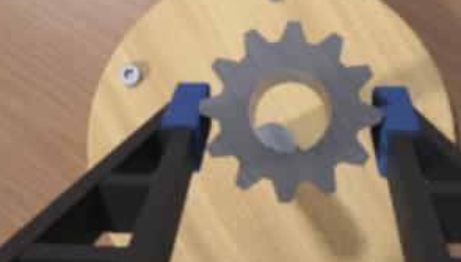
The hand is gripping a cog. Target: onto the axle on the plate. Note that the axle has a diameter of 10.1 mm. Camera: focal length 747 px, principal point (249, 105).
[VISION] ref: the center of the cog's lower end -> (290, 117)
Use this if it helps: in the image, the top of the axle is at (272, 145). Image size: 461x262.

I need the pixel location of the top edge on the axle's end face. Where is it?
(272, 122)
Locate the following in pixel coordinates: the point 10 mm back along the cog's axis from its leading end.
(290, 114)
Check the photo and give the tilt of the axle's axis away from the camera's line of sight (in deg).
1
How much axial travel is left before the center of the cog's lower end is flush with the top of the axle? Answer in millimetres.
Hard to tell from nearly end-on: probably 31 to 49 mm. A side view would settle it.
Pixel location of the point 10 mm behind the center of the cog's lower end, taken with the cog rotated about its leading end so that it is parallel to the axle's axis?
(290, 115)
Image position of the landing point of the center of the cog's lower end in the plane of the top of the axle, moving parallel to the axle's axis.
(290, 124)
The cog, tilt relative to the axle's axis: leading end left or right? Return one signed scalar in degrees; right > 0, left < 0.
1
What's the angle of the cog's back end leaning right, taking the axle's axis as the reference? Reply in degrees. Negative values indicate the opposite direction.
-1
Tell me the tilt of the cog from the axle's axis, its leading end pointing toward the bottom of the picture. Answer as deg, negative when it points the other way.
1
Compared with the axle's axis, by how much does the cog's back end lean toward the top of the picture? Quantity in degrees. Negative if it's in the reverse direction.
1
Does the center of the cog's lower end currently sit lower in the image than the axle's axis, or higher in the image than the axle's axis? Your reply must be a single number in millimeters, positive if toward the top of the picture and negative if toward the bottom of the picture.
5
